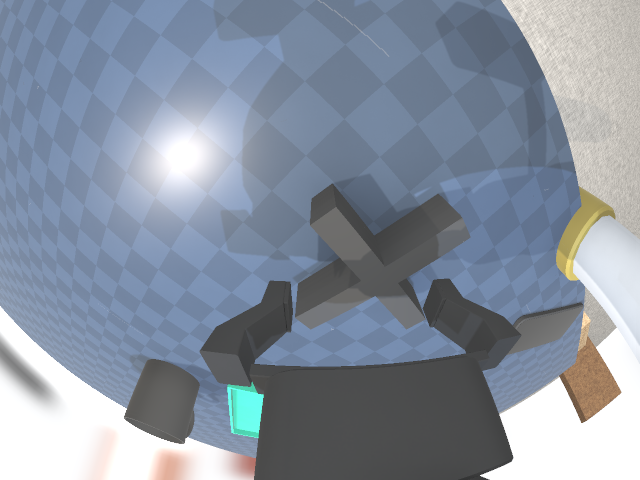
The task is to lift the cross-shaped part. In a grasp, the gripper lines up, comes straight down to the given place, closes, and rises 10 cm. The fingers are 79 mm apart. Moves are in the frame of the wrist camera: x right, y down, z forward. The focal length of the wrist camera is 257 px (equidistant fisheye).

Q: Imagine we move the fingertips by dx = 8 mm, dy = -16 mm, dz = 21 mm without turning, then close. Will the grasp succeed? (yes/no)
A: yes

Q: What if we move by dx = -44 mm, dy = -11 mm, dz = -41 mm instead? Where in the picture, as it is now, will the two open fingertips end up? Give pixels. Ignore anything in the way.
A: (182, 287) and (369, 292)
